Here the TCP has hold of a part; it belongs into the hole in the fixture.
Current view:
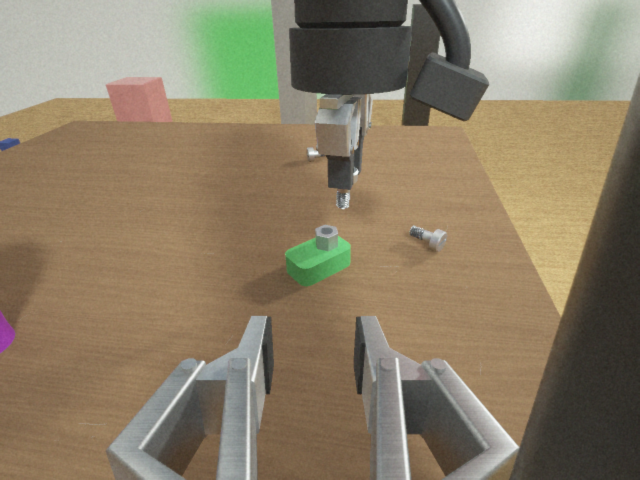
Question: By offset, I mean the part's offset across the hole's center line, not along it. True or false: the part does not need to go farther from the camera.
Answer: False

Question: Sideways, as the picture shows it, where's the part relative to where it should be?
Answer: Too far right

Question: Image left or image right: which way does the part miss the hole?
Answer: Image right
